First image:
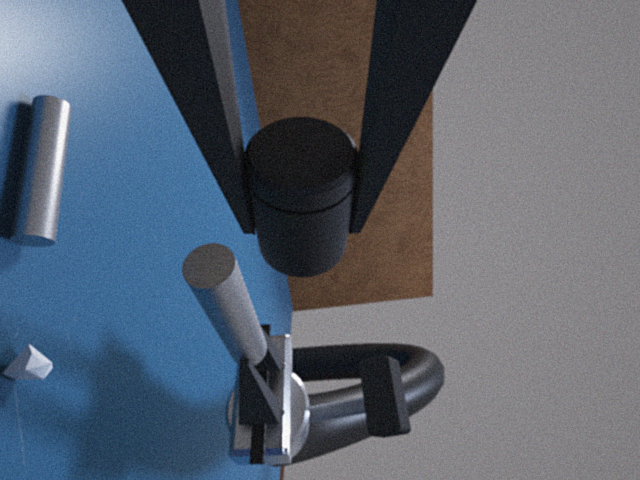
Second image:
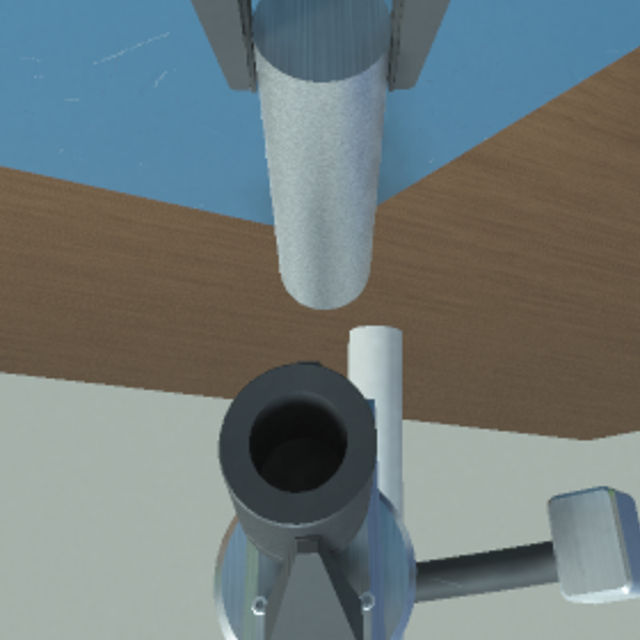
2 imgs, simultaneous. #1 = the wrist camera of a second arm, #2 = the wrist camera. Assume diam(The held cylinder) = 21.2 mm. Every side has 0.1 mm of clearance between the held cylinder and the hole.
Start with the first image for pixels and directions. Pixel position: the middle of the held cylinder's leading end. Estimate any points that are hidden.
[208, 264]
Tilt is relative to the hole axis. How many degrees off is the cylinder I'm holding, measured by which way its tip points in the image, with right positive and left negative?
-3°
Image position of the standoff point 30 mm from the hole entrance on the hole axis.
[303, 278]
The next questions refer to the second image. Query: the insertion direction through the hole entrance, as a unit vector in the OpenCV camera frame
[-0.05, 0.60, 0.80]
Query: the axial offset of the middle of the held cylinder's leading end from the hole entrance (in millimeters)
7.7 mm
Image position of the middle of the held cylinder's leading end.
[325, 266]
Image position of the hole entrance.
[298, 440]
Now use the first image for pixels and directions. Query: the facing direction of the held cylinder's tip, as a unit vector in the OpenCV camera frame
[-0.03, -0.58, -0.81]
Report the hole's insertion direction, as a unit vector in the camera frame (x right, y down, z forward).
[0.03, -0.59, -0.81]
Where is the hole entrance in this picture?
[302, 240]
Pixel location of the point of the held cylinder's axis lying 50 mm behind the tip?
[234, 318]
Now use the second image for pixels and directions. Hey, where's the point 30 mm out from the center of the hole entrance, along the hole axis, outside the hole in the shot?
[294, 394]
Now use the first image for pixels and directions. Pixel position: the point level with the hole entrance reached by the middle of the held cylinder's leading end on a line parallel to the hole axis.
[204, 254]
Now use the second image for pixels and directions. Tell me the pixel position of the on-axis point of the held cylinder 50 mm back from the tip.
[324, 163]
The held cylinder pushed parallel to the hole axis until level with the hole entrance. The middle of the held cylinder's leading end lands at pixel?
[325, 280]
